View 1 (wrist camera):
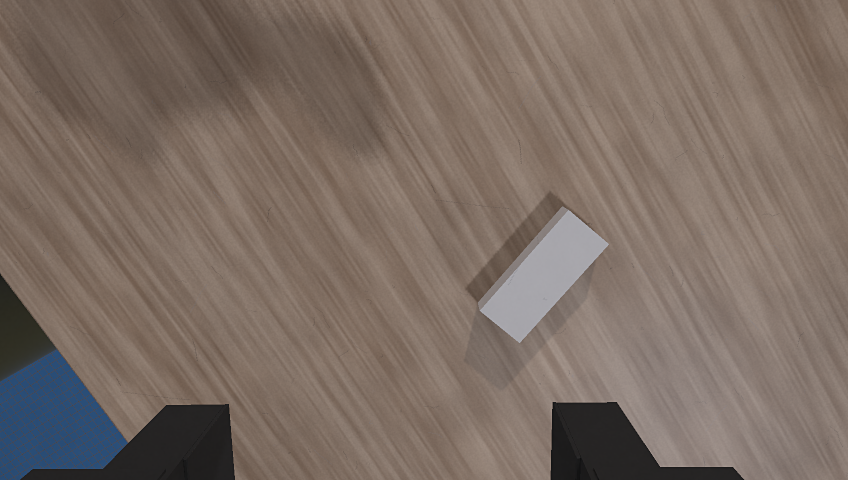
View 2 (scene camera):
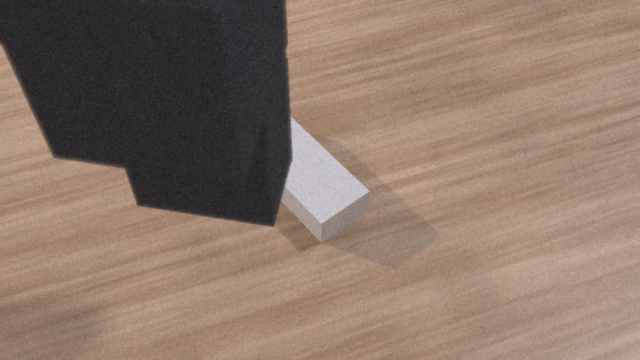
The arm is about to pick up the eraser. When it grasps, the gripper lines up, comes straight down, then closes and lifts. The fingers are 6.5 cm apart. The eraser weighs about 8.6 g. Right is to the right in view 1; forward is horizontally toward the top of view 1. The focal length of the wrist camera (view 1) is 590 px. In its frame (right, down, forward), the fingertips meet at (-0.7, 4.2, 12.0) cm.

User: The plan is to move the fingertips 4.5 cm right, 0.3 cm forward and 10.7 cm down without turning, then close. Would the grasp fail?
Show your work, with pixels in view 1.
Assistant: Open fingertips: (445, 294) and (616, 292)
Their height above the table: 0.7 cm
Way in: clear.
The fingers overlap it by 0.4 cm from their tips.
Width at the pads: 3.8 cm
Once gripped, the pads press on it head-on.
Weight: about 8.6 g
Center of mass: (541, 274), 0.9 cm horizontally from the middle of where it's gripped
The pads can hold that.
Answer: No

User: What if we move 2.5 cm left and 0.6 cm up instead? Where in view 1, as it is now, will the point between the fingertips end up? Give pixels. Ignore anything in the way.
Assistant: (258, 462)
